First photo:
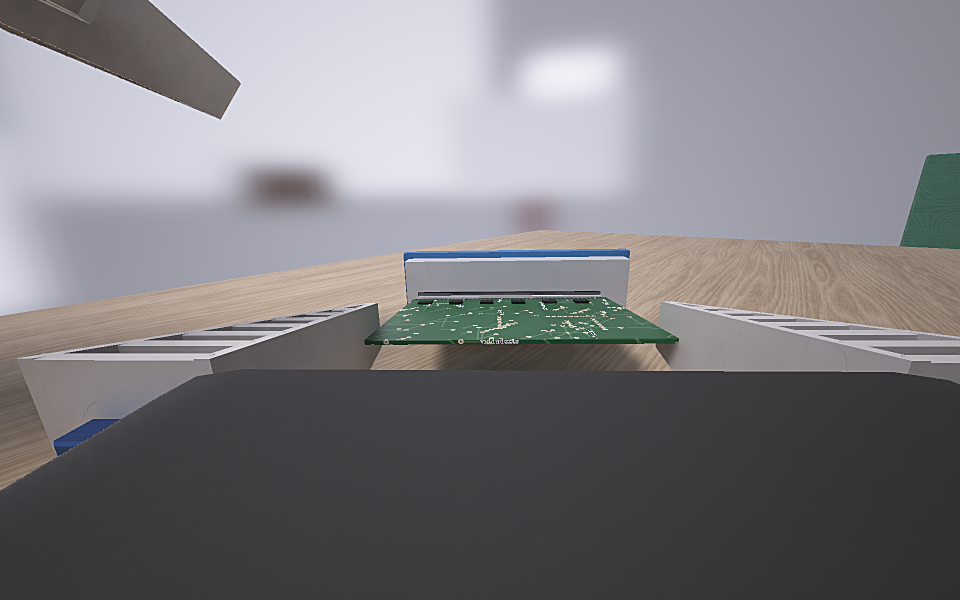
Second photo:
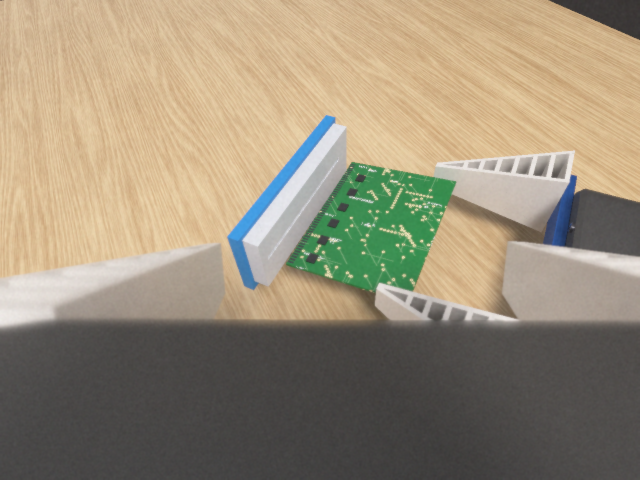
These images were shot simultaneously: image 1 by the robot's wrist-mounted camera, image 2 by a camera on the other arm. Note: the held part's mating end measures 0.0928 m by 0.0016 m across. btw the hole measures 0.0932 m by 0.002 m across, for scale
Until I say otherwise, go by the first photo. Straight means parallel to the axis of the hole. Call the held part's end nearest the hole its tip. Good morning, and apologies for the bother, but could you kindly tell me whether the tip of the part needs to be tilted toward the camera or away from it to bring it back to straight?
Toward

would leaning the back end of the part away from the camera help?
yes

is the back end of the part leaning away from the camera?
no
